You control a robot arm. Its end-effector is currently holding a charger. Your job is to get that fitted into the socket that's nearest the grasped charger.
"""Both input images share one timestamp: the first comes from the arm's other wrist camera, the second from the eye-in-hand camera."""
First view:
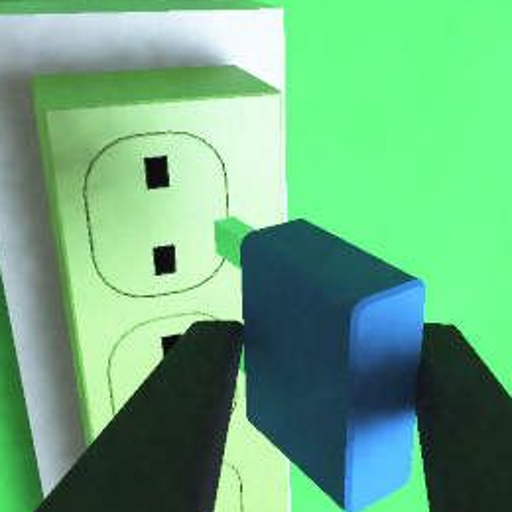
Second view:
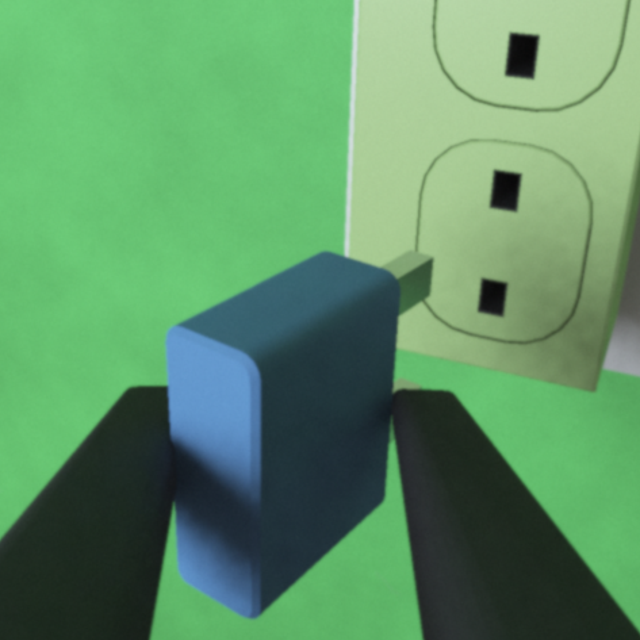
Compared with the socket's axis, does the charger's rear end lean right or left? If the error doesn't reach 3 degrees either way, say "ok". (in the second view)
left
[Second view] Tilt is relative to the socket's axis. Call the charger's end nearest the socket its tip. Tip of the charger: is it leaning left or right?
Right.
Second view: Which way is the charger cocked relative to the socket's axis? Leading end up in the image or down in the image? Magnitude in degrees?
down, 1 degree
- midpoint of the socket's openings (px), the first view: (161,217)
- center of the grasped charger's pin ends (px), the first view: (225,286)
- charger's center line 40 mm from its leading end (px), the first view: (358,383)
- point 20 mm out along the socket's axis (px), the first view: (181,249)
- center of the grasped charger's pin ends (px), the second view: (416,336)
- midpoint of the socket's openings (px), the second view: (498,245)
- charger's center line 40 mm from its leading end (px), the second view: (247,456)
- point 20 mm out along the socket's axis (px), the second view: (472,287)
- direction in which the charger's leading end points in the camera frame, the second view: [0.59, -0.34, 0.73]
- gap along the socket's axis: 41 mm
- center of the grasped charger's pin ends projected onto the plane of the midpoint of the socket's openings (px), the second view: (480,243)
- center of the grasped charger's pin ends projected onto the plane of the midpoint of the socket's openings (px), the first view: (176,214)
